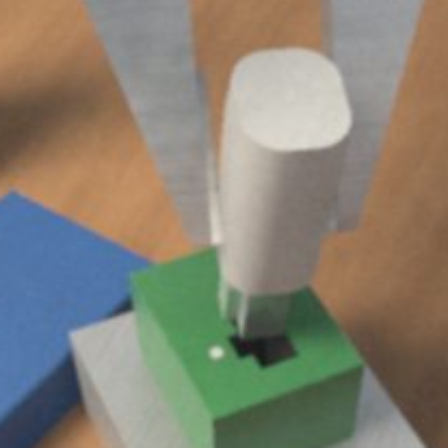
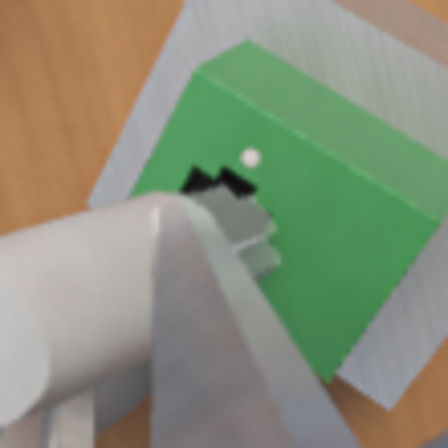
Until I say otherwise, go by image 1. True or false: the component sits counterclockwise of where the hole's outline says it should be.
False.
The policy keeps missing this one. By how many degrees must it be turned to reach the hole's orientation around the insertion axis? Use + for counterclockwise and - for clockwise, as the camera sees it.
14°
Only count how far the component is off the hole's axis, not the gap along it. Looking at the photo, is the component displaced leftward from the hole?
Yes
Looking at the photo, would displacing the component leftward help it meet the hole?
No
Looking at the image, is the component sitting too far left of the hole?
Yes
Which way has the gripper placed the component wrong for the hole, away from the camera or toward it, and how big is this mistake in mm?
Away from the camera, 3.6 mm.
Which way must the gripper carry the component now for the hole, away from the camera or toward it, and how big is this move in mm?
Toward the camera, 3.6 mm.
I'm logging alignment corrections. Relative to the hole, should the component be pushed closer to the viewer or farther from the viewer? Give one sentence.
It should be pushed closer to the viewer.
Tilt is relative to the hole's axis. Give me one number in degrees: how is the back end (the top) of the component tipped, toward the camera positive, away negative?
+12°
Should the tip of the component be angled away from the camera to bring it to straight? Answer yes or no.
no
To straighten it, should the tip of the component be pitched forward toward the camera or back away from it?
The tip should be pitched forward toward the camera.
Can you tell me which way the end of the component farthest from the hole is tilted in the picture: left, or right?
Right
